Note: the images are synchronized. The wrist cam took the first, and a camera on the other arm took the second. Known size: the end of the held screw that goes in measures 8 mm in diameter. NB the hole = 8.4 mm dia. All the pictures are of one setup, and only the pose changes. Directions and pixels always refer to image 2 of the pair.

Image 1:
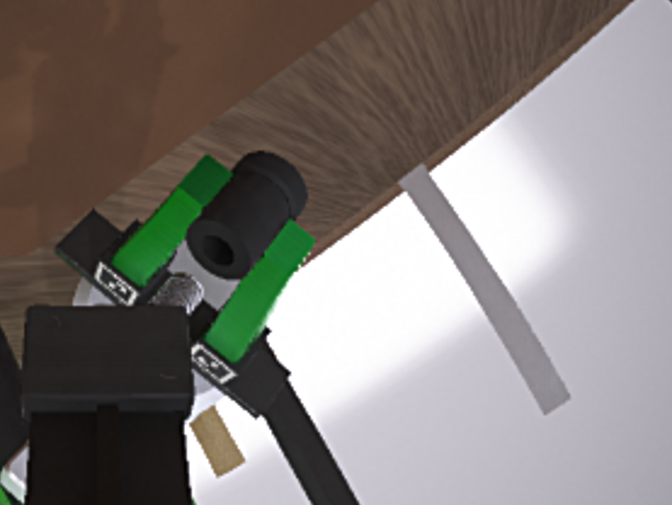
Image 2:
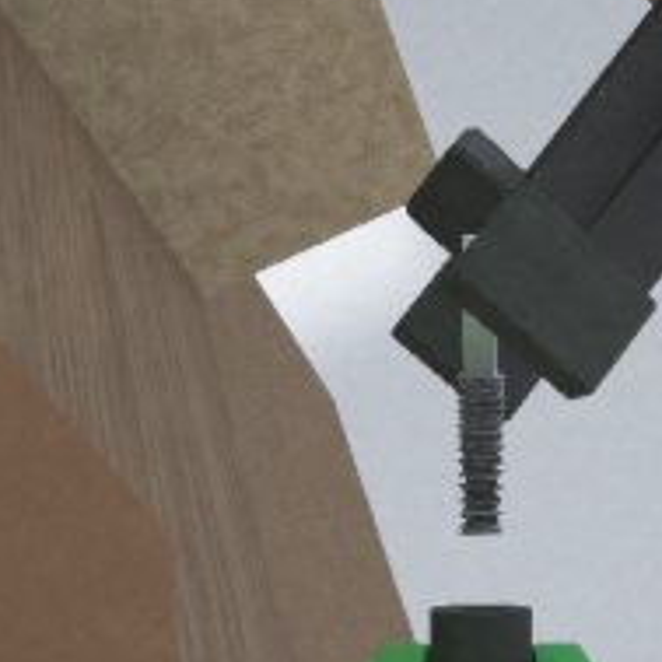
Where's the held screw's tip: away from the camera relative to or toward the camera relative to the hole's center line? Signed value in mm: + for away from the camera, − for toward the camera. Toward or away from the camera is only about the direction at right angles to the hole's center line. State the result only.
0.0
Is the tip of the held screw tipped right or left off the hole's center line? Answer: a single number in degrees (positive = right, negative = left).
0
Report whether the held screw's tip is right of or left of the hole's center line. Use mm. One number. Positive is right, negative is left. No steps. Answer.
0.0
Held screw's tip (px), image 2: [481, 534]

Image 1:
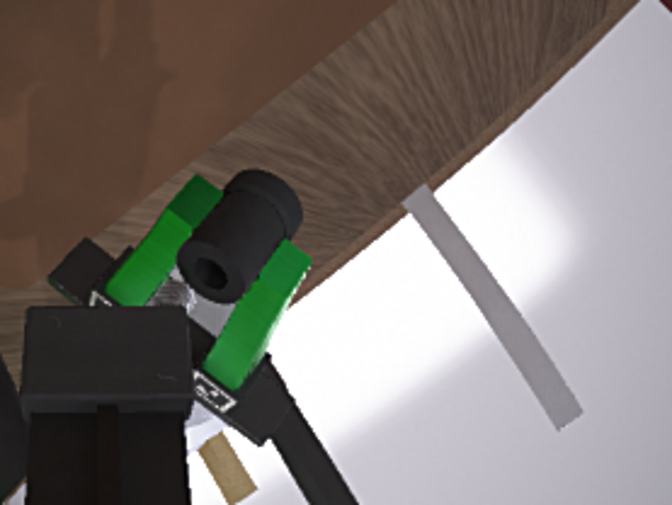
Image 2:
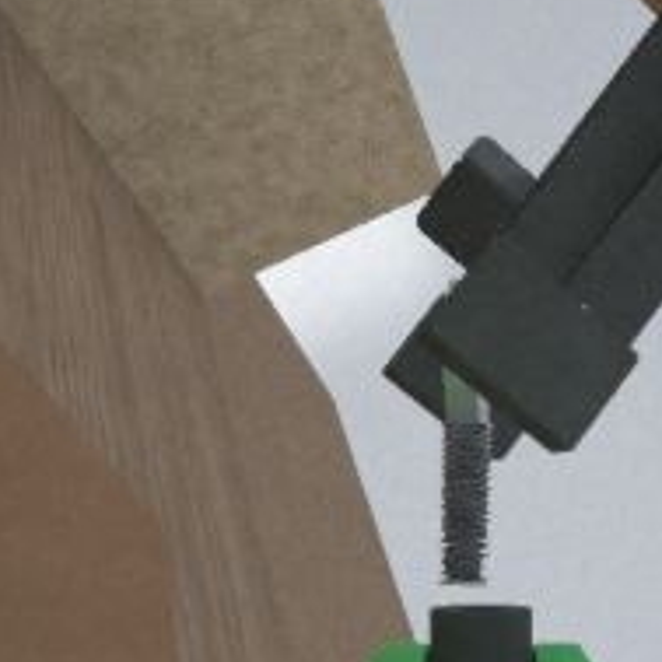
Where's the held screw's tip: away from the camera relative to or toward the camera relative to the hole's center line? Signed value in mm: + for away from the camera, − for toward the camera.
-6.2
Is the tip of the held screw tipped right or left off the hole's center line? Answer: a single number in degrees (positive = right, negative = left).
-2
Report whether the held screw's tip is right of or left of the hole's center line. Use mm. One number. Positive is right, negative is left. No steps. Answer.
-2.8
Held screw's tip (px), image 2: [463, 585]
